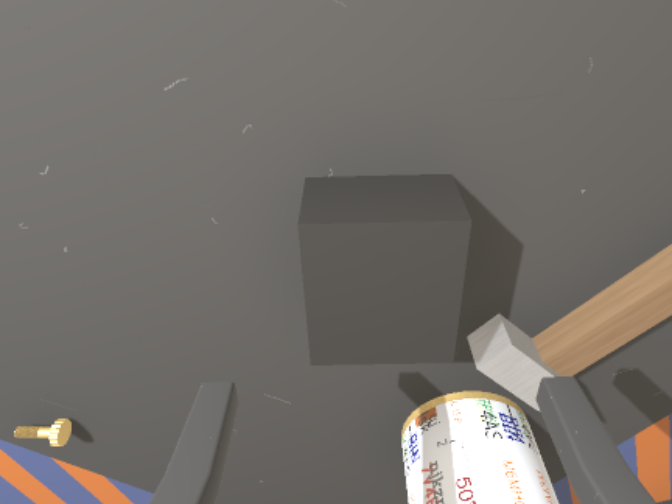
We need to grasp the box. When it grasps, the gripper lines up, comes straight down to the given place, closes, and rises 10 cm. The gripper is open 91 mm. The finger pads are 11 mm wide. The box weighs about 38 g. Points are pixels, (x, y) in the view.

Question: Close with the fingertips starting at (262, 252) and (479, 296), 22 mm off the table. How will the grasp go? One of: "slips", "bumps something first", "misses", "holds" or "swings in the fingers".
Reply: holds
